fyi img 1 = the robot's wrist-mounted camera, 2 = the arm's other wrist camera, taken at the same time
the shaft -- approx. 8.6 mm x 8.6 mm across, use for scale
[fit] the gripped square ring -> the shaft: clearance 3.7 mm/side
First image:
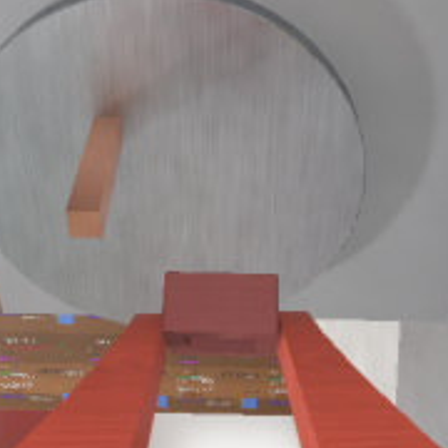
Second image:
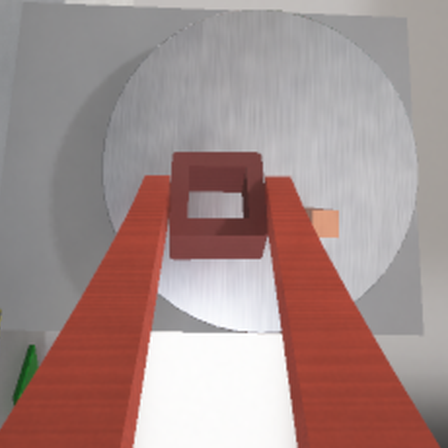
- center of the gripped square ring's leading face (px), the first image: x=223, y=288
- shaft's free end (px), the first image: x=84, y=225
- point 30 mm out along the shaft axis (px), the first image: x=63, y=305
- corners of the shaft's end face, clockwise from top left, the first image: x=65, y=211, x=98, y=212, x=102, y=238, x=69, y=237
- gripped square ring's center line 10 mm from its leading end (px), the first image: x=221, y=329
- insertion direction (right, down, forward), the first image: [0.04, -0.64, 0.76]
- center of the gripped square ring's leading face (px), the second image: x=215, y=216
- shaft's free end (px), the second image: x=325, y=223
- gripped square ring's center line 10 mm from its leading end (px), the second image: x=217, y=198
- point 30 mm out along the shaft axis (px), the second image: x=348, y=229
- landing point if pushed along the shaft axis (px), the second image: x=213, y=214
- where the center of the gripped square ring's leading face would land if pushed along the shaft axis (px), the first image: x=224, y=233
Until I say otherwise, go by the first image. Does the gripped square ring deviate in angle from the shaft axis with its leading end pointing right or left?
left
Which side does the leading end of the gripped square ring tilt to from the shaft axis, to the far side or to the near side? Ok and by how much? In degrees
near side, 31°
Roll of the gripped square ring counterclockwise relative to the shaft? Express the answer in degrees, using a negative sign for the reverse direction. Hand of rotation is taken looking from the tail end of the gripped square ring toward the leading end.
2
